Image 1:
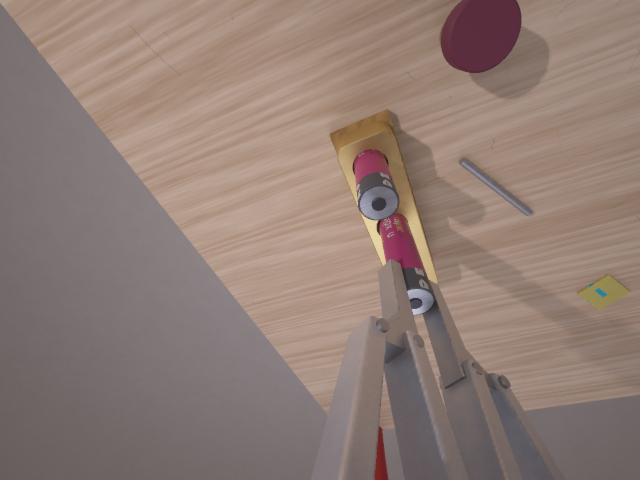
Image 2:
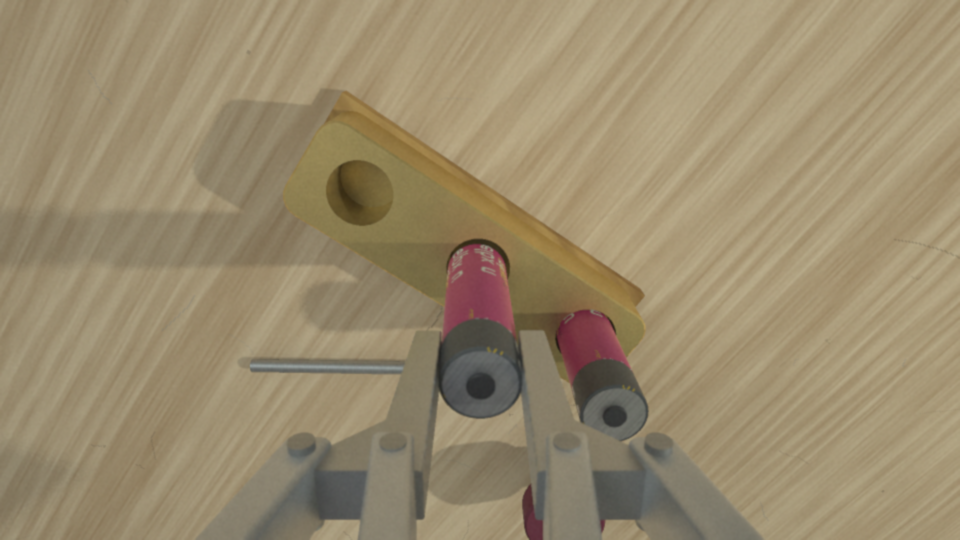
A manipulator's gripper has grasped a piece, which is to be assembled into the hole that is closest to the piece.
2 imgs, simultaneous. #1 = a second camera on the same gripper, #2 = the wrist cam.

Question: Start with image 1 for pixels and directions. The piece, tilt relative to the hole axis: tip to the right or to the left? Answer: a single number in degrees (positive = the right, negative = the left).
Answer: 0.0
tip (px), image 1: [393, 226]
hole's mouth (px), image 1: [392, 226]
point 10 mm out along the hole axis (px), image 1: [394, 235]
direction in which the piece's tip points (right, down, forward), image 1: [0.04, -0.54, 0.84]
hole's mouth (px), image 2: [478, 268]
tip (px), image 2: [476, 271]
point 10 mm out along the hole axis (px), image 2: [478, 280]
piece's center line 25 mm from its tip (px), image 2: [477, 305]
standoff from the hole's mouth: 0 mm
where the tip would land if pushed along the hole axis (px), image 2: [476, 270]
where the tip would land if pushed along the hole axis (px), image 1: [393, 226]
